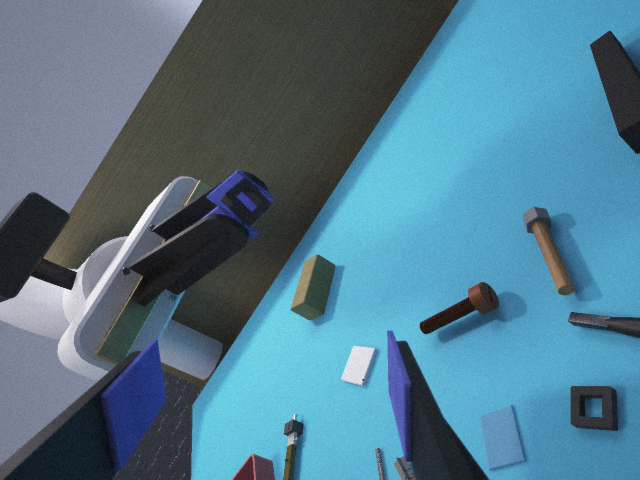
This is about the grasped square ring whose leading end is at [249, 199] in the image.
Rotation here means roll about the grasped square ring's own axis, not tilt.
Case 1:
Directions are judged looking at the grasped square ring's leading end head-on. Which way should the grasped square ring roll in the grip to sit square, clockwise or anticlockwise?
Anticlockwise
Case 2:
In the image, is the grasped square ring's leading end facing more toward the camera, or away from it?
Toward
